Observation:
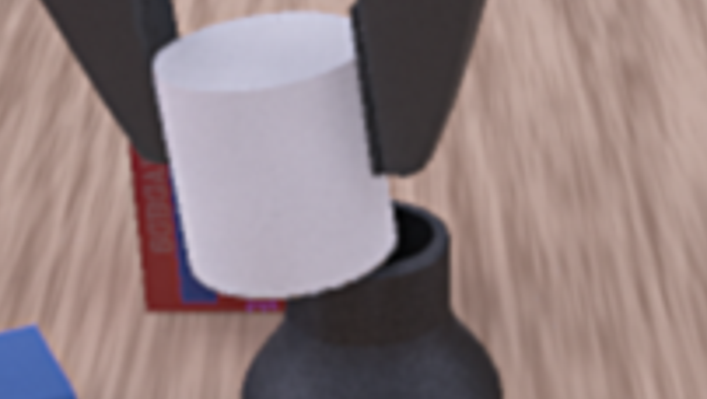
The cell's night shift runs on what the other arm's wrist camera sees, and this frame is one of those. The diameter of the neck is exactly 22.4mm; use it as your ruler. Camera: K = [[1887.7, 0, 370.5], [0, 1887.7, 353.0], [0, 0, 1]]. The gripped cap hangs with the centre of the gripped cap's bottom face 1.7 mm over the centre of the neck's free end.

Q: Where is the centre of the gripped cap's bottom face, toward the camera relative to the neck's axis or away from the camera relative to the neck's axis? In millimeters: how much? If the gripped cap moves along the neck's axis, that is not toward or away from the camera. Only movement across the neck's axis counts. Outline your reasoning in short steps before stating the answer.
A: Bottom at [293, 250], neck at [365, 234]
Gap along the axis ≈ 1.7 mm
Pushed straight on, it lands at [293, 261]
Its miss has a component of 23.6 px toward the camera
Scale that way ≈ 3.63 px/mm
Offset = 23.6 / 3.63 = 6.5 mm
=> Toward, 6.5 mm
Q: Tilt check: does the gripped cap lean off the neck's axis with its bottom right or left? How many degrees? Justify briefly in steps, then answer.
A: Bottom at [293, 250]
20 mm back along its center line: [269, 104]
If it were straight, that would be at [284, 106]
The difference has a component of 15.2 px left
At about 8.16 px/mm, that's 15.2 / 8.16 = 1.9 mm
Its top leans asin(1.9 / 20) = 5° that way, so its bottom points right
=> Right, 5 degrees
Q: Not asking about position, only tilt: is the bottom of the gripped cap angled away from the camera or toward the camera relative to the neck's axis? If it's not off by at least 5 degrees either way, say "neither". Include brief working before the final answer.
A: If it were straight, the gripped cap would be seen about 62° from end-on
It's seen about 65° from end-on
Its top leans 65 - 62 = 3° away from the camera, so its bottom points toward the camera
=> neither
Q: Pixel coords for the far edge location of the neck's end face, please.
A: [362, 198]
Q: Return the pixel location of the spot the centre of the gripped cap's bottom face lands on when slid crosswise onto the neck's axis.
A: [365, 223]
